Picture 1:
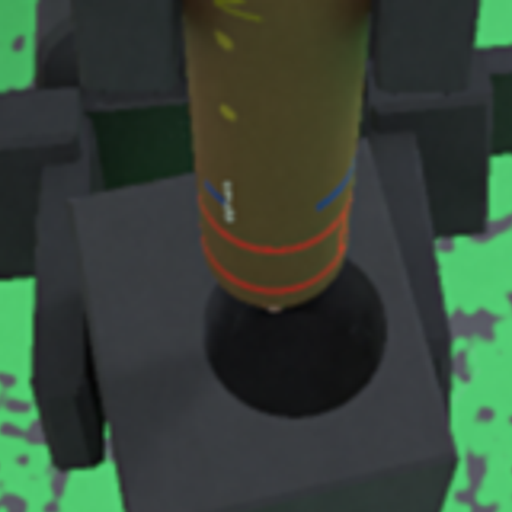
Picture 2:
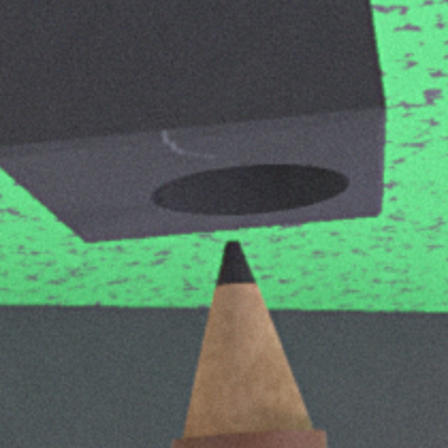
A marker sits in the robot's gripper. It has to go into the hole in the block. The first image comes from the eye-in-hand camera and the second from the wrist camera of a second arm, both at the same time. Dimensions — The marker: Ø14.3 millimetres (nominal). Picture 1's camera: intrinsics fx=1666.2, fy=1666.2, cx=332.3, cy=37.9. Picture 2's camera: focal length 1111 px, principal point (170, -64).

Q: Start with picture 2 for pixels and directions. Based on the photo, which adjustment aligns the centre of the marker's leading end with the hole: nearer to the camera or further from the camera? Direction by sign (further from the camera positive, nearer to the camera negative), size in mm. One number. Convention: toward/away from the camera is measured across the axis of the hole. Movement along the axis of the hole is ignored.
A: 1.0
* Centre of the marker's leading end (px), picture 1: (274, 305)
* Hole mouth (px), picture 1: (294, 328)
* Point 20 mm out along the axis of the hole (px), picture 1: (297, 257)
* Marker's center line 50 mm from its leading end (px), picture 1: (275, 82)
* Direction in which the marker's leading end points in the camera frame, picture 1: [-0.03, 0.51, 0.86]
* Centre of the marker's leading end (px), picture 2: (232, 241)
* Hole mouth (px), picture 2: (250, 191)
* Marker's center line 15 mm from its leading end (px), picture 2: (245, 402)
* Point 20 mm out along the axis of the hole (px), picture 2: (268, 400)
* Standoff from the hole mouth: 5.1 mm
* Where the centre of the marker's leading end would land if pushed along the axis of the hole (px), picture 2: (228, 190)
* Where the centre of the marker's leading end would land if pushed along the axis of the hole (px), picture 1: (273, 322)
